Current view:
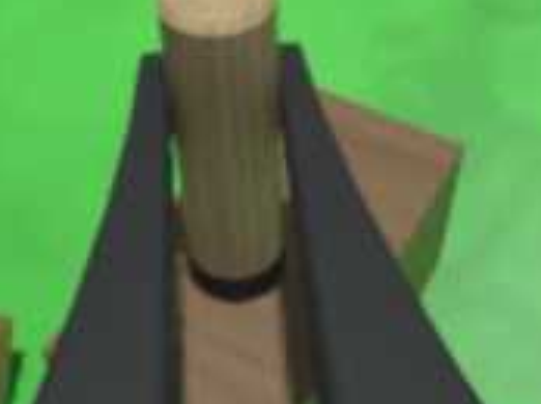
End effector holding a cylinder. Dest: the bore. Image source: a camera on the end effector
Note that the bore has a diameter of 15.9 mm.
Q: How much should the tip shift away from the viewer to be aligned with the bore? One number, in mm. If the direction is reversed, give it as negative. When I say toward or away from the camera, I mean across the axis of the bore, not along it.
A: 1
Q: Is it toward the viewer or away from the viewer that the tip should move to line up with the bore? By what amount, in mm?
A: 1 mm away
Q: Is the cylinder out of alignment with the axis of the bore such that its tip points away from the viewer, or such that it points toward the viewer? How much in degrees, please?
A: 0°
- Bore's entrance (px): [236, 258]
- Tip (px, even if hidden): [235, 244]
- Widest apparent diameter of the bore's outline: 99 px
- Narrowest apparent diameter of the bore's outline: 81 px
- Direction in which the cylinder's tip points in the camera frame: [0.04, 0.78, 0.62]
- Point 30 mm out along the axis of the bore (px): [228, 133]
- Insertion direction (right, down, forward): [0.04, 0.78, 0.63]
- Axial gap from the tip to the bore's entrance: 5 mm
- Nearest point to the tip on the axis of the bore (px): [235, 241]
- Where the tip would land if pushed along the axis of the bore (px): [236, 261]
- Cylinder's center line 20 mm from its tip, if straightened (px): [230, 162]
